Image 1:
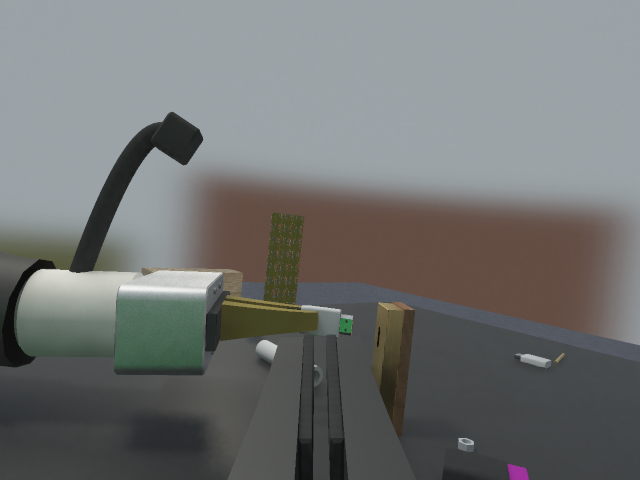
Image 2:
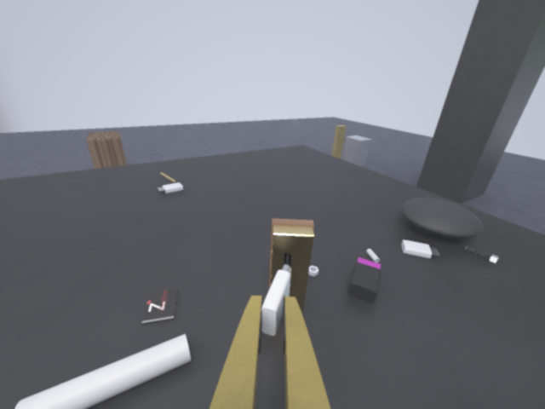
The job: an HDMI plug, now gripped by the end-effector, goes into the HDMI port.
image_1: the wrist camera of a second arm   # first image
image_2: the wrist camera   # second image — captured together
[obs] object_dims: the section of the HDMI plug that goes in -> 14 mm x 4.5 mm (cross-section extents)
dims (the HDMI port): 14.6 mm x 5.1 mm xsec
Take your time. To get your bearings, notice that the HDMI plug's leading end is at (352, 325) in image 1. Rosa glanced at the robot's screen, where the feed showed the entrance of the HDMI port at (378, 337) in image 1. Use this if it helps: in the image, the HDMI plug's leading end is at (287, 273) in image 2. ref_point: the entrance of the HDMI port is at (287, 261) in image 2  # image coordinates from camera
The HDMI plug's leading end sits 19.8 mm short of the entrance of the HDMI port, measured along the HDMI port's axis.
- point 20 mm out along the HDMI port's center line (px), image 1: (351, 335)
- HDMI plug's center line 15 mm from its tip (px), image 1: (331, 323)
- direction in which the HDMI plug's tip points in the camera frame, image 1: [0.98, 0.10, -0.16]
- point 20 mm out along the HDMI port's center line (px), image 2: (288, 281)
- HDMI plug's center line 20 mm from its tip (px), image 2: (278, 296)
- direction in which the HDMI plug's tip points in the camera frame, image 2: [0.31, -0.43, 0.85]
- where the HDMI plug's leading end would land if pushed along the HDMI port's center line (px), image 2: (286, 253)
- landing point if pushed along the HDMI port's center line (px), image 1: (379, 327)
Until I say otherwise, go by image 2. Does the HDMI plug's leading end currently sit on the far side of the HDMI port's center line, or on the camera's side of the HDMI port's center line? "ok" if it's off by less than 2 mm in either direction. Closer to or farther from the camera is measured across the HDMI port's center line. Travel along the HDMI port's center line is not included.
camera's side
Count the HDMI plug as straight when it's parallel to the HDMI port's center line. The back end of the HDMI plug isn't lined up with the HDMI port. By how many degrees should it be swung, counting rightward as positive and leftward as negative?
+17°
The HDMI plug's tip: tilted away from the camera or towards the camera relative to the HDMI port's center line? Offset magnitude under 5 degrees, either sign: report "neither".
neither
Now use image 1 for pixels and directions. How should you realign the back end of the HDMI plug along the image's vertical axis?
Tilt it down
